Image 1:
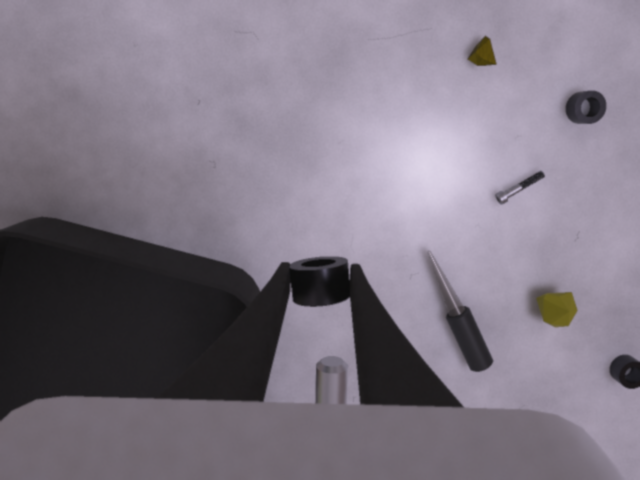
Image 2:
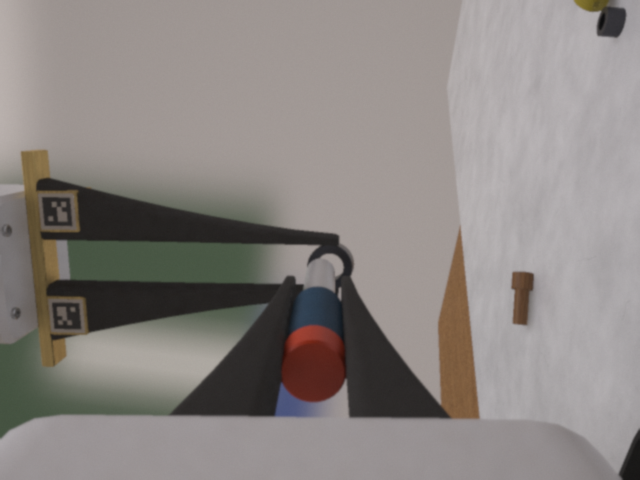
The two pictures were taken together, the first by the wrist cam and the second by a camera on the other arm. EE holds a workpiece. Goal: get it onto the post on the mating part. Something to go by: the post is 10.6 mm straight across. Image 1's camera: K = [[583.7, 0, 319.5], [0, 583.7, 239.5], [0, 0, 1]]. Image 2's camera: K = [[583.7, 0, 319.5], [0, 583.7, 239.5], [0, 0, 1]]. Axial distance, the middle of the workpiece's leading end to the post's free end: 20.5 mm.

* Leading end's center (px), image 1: [321, 298]
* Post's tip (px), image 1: [332, 361]
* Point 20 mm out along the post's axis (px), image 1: [333, 303]
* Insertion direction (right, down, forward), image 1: [-0.02, 0.96, 0.27]
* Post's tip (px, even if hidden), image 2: [320, 271]
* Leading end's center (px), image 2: [329, 267]
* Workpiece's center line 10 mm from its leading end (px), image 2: [331, 264]
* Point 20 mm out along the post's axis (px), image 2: [321, 258]
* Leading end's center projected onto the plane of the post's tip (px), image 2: [329, 281]
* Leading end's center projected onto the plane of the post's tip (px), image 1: [320, 356]
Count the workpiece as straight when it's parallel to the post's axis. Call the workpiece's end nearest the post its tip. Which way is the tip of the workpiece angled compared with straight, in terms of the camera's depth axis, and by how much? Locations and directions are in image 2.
Toward the camera, 7°
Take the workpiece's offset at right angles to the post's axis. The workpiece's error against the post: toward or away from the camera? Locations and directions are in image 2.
Away
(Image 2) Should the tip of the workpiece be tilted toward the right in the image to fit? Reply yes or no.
yes
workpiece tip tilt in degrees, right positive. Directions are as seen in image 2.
-6
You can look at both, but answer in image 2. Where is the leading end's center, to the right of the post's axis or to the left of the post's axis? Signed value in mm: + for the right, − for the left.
+3.4
